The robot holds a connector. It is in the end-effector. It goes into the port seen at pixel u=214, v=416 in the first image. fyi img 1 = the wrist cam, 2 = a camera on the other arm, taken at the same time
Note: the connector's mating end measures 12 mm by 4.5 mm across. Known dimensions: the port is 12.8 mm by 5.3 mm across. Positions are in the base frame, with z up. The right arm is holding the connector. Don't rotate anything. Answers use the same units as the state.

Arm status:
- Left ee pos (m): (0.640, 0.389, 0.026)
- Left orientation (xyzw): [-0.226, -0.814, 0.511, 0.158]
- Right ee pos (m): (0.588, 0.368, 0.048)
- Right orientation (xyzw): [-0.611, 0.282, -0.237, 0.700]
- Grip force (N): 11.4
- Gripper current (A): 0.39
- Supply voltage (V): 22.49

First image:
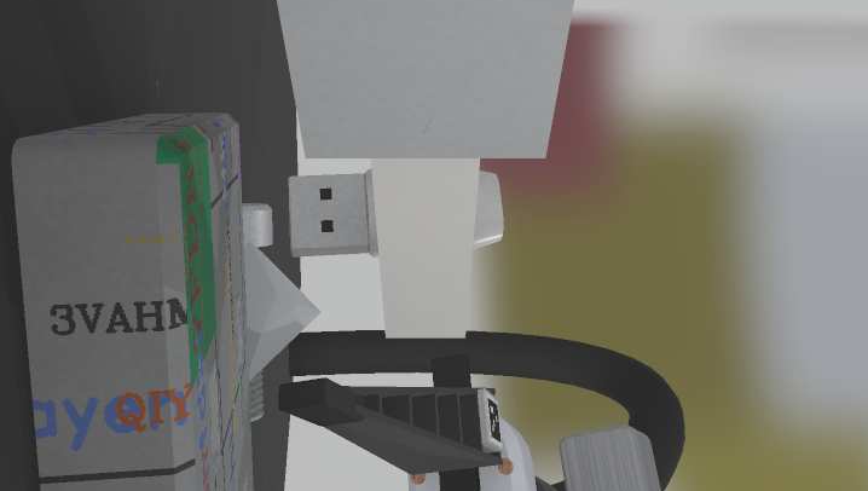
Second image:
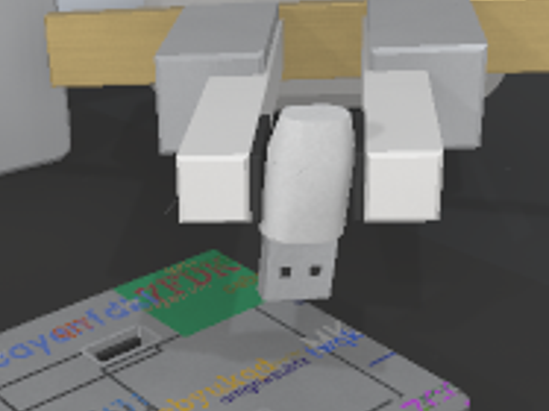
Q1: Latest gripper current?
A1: 0.39 A

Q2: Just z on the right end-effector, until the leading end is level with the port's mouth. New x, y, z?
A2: (0.588, 0.368, 0.038)
